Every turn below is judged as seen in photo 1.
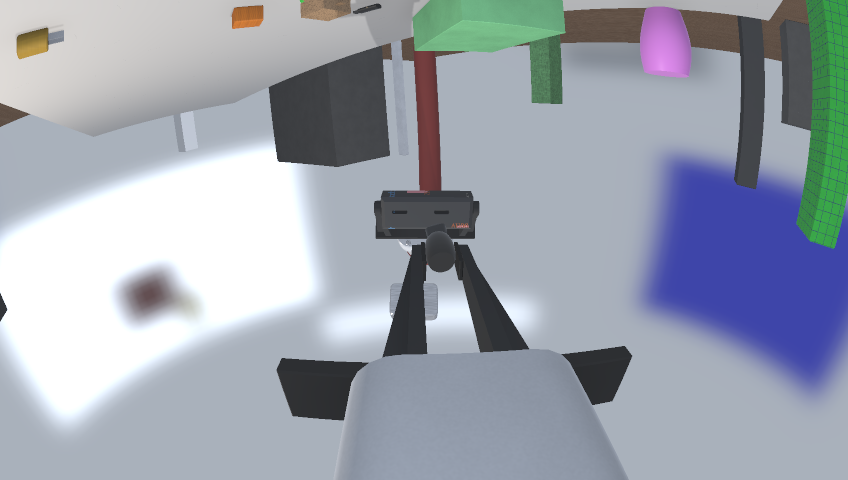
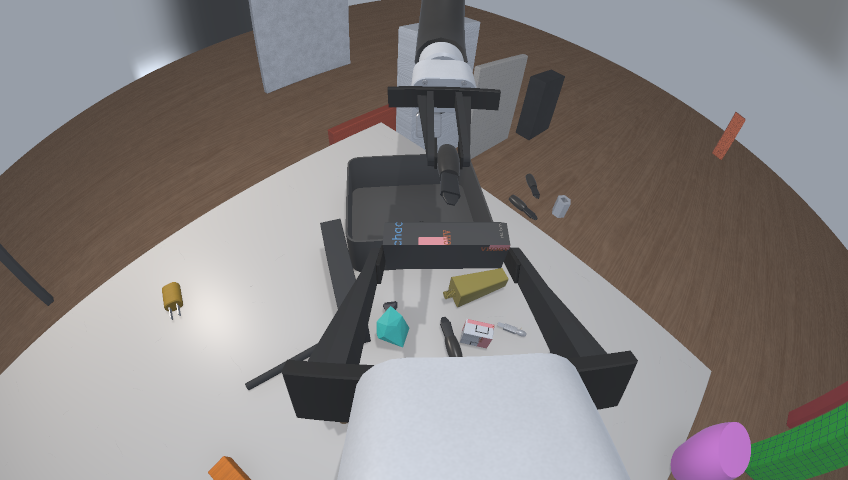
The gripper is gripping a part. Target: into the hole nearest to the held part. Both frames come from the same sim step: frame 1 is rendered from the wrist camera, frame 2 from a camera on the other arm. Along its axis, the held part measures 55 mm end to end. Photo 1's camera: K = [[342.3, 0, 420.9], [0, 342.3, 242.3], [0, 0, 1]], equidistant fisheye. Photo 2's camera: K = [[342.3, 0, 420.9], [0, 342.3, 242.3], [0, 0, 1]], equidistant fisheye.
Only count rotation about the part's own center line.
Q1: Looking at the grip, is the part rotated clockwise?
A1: no
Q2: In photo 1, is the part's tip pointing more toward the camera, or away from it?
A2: away
